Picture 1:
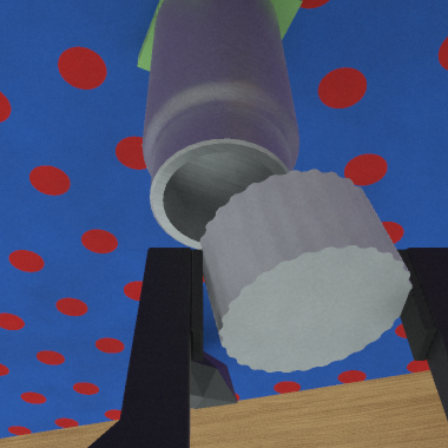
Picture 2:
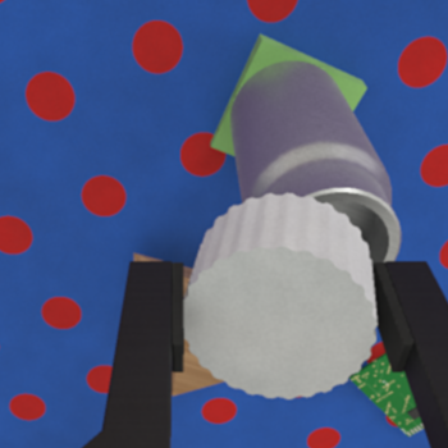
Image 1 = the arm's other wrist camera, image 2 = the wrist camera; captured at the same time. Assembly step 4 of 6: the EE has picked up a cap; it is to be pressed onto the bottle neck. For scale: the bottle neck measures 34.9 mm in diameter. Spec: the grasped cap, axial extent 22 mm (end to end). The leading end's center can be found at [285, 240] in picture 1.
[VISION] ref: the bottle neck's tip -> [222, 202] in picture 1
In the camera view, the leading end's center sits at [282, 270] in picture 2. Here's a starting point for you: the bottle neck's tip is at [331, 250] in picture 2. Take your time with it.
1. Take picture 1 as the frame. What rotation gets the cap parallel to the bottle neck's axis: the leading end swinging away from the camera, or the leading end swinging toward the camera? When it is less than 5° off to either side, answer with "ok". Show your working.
Leading end at [285, 240]
20 mm back along its center line: [312, 307]
If it were straight, that would be at [294, 307]
The difference has a component of 3.2 px away from the camera
At about 3.11 px/mm, that's 3.2 / 3.11 = 1.0 mm
Its tail end leans asin(1.0 / 20) = 3° that way, so its leading end points toward the camera
So: ok
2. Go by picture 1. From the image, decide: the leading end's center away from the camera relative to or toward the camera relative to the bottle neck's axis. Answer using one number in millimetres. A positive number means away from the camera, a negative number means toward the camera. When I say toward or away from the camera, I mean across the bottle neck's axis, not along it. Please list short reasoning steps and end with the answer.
Picture 1: leading end at [285, 240], bottle neck at [222, 202]
Picture 2: leading end at [282, 270], bottle neck at [331, 250]
Let g be the gap along the axis, d the offset away from picture 1's camera, and s the offset to the right in picture 1
s ≈ 13.8 mm
In picture 1 it looks 9.3 mm out along the axis: 0.64 g + 0.76 d - 0.05 s = 9.3
In picture 2 it looks 0.7 mm out along the axis: 0.59 g - 0.77 d - 0.23 s = 0.7
Solving: g = 11.3 mm, d = 3.6 mm
So: 3.6
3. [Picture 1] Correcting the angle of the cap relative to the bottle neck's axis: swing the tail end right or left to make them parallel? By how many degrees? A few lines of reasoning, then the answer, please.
Leading end at [285, 240]
20 mm back along its center line: [312, 307]
If it were straight, that would be at [294, 307]
The difference has a component of 18.3 px right
At about 4.86 px/mm, that's 18.3 / 4.86 = 3.8 mm
Its tail end leans asin(3.8 / 20) = 11° that way, so its leading end points left
So: 11° left
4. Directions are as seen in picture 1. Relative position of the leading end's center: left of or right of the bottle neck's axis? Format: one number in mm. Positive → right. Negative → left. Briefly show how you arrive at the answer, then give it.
Leading end at [285, 240], bottle neck at [222, 202]
Gap along the axis ≈ 11.3 mm
Pushed straight on, it lands at [281, 208]
Its miss has a component of 57.8 px right
Scale that way ≈ 4.18 px/mm
Offset = 57.8 / 4.18 = 13.8 mm
So: 13.8
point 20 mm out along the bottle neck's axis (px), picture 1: [224, 261]
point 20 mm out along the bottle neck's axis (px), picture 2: [348, 299]
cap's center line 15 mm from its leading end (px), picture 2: [278, 308]
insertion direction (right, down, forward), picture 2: [0.00, -0.62, 0.79]
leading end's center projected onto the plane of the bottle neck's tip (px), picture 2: [276, 244]
